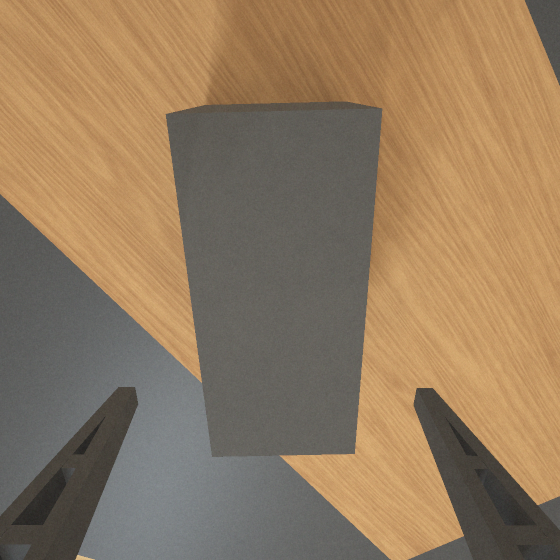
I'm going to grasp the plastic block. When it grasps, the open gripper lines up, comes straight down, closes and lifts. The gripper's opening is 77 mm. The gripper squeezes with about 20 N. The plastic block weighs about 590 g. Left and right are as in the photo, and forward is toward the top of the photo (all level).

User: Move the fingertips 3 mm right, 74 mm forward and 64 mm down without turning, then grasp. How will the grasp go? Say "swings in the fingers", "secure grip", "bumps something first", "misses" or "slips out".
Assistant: slips out
